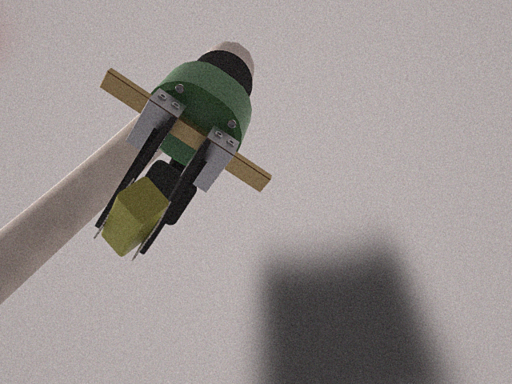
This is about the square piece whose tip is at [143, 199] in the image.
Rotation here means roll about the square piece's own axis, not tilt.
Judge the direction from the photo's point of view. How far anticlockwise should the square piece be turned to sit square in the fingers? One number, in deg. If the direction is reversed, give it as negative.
+20
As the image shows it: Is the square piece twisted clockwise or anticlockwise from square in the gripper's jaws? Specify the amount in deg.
20° clockwise
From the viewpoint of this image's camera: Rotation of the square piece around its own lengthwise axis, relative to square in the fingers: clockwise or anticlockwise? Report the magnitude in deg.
20° clockwise
